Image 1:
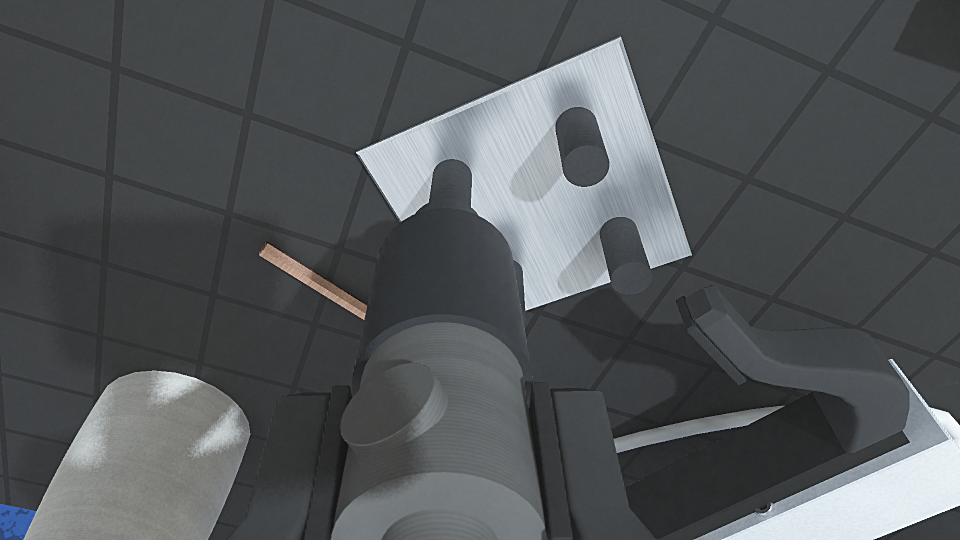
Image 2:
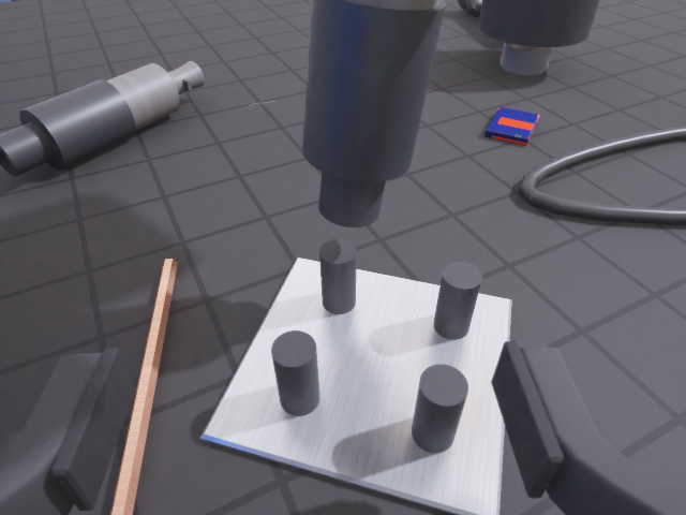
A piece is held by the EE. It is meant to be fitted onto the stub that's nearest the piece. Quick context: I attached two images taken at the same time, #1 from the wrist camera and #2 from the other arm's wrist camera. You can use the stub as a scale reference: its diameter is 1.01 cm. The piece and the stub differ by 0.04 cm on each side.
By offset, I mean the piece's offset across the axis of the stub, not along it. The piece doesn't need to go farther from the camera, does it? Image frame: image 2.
No, it doesn't.

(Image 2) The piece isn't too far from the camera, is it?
Yes, it is.

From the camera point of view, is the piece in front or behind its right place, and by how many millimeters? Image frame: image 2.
Behind, 2.9 mm

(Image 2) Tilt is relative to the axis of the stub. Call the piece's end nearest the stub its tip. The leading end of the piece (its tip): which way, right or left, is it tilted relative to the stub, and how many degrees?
Left, 7°

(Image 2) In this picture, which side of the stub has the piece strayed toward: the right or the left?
It has strayed toward the right.

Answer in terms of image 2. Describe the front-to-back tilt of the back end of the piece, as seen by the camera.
Leaning away from the camera

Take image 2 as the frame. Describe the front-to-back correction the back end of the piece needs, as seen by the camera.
Leaning toward the camera

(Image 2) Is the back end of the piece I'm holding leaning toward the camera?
No.
